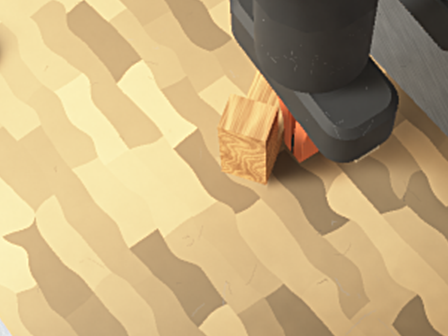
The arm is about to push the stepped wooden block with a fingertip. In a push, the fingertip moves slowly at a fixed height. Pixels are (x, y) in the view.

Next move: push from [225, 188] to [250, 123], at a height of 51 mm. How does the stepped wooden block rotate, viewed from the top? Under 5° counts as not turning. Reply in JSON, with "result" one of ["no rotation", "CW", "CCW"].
{"result": "no rotation"}
